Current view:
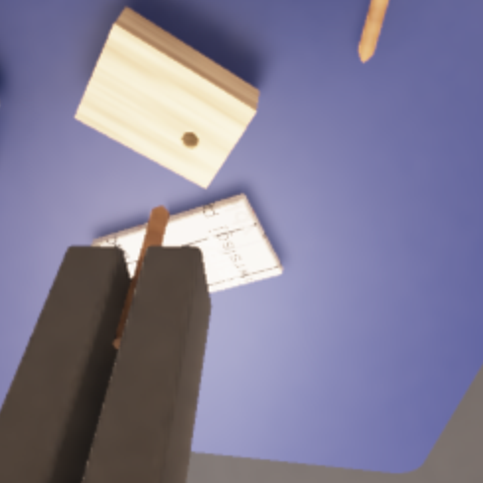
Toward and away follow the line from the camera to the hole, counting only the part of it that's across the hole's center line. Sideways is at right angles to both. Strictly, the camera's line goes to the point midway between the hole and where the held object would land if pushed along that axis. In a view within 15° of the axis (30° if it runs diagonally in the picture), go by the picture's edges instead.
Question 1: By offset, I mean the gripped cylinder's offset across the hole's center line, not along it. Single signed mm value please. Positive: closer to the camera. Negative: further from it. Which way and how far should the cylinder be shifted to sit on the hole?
-5
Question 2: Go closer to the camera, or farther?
Farther.
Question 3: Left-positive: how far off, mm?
2 mm
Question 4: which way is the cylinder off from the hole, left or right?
left
